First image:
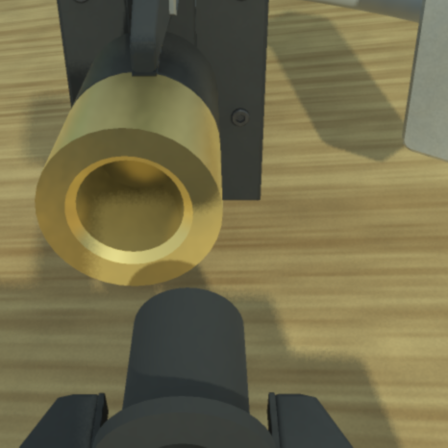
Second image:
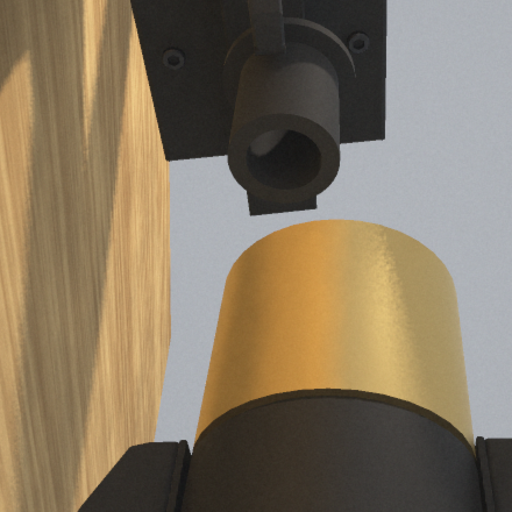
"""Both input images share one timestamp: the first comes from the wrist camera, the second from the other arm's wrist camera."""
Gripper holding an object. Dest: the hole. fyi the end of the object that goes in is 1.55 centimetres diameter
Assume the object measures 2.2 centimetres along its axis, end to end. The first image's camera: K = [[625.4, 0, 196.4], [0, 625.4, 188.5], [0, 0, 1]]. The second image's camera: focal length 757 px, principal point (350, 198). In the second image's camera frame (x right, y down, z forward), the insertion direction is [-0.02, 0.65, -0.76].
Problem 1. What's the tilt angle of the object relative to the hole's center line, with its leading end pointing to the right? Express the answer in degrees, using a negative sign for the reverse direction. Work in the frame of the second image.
2
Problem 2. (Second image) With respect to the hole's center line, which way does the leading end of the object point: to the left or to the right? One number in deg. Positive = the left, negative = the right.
-2
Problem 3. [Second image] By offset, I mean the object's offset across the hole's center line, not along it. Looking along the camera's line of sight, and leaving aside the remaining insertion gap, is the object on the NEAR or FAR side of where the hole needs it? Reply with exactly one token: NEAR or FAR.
NEAR
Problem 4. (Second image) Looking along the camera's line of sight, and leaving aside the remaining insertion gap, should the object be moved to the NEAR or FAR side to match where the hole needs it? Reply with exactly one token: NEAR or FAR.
FAR
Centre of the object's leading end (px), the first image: (188, 328)
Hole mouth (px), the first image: (128, 212)
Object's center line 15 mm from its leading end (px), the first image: (185, 420)
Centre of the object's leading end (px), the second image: (283, 160)
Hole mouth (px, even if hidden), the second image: (340, 305)
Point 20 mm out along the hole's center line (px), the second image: (343, 203)
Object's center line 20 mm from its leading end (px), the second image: (289, 83)
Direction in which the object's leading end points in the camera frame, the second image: [0.02, 0.65, -0.76]
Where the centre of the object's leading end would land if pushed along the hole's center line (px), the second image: (271, 250)
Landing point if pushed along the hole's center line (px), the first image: (191, 253)
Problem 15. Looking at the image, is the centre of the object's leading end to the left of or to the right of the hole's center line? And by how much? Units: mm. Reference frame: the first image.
Right, 10.8 mm
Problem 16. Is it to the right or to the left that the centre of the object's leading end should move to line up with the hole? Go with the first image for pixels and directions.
Left
